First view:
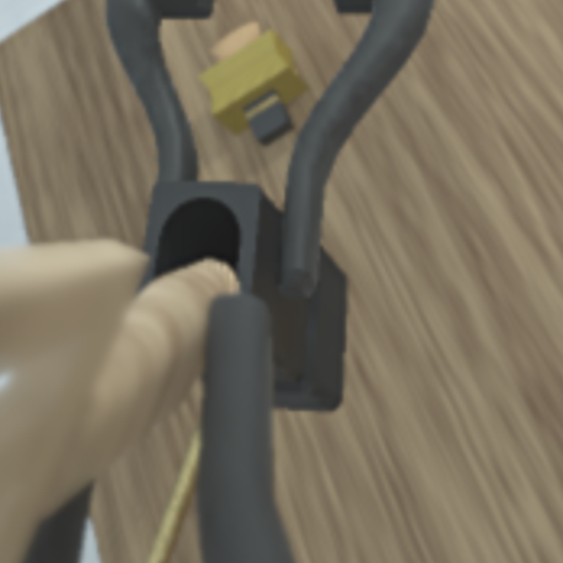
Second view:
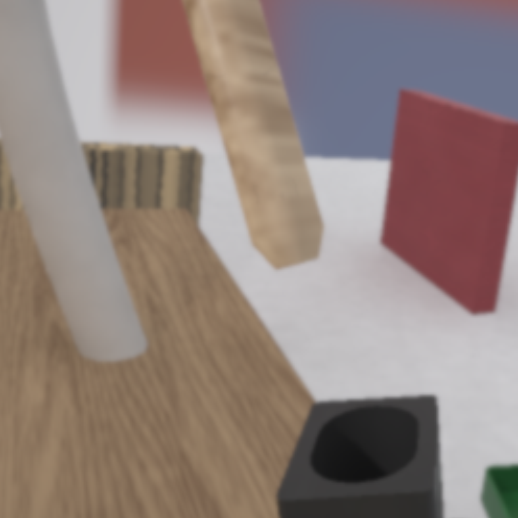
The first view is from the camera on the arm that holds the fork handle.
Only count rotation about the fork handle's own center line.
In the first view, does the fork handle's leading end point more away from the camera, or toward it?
away
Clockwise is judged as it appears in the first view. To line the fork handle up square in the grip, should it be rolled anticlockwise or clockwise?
anticlockwise
